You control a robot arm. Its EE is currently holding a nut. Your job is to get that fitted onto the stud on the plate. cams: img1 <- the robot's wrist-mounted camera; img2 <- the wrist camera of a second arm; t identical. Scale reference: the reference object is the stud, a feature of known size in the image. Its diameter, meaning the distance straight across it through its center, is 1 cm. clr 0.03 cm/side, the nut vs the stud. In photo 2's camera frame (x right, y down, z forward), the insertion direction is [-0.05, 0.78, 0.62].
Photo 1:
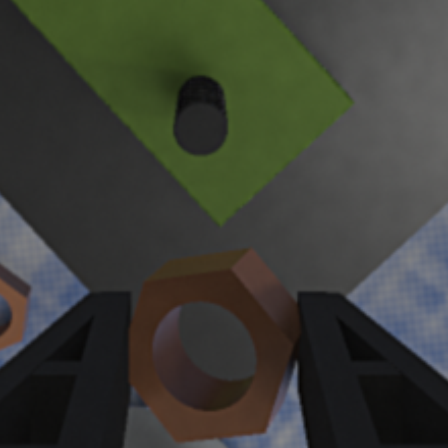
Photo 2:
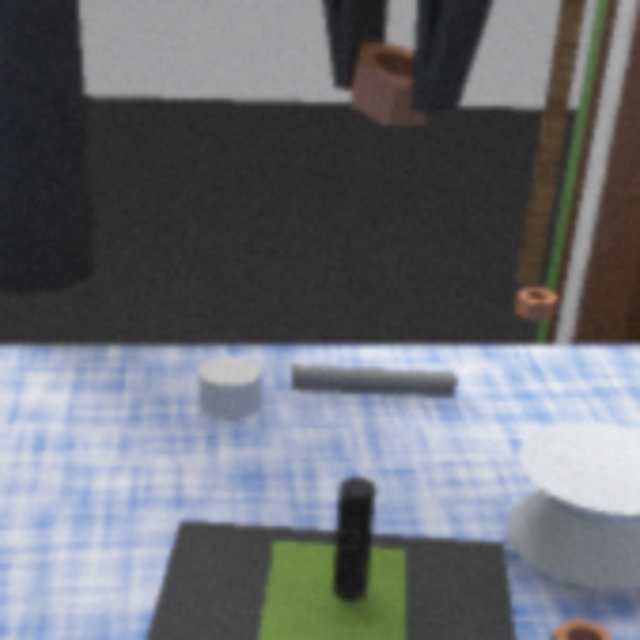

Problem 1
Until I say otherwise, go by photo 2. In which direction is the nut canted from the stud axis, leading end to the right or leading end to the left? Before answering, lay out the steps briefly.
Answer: Leading end at (388, 105)
10 mm back along its center line: (401, 57)
If it were straight, that would be at (392, 51)
The difference has a component of 9.9 px to the right
At about 4.99 px/mm, that's 9.9 / 4.99 = 2.0 mm
Its tail end leans asin(2.0 / 10) = 12° that way, so its leading end points to the left
=> left

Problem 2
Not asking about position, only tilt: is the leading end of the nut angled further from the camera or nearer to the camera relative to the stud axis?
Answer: further

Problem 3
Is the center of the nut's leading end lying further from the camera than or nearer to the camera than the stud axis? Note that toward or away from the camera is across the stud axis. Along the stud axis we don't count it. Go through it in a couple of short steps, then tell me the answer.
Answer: Leading end at (388, 105), stud at (357, 486)
Gap along the axis ≈ 89.3 mm
Pushed straight on, it lands at (360, 476)
Its miss has a component of 10.2 px further from the camera
Scale that way ≈ 2.05 px/mm
Offset = 10.2 / 2.05 = 5.0 mm
=> further

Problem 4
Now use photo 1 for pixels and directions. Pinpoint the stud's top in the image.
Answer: (200, 129)

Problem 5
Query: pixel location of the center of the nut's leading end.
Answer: (226, 329)

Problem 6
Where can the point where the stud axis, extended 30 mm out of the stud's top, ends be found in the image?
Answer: (200, 166)

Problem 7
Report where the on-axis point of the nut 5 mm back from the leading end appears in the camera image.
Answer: (213, 344)

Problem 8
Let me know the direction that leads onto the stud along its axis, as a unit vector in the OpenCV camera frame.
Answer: [0.00, 0.00, 1.00]

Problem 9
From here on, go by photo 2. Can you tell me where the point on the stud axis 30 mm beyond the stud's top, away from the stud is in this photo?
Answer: (365, 378)

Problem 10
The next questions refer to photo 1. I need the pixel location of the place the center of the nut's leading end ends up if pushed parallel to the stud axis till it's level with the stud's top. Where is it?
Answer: (217, 152)

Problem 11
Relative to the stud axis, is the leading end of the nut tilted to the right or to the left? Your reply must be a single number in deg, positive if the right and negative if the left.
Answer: +16

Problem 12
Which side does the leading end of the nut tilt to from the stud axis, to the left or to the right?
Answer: right

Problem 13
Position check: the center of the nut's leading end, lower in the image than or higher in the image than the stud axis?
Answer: lower

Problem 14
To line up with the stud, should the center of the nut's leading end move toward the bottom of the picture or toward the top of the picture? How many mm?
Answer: up, 4.1 mm
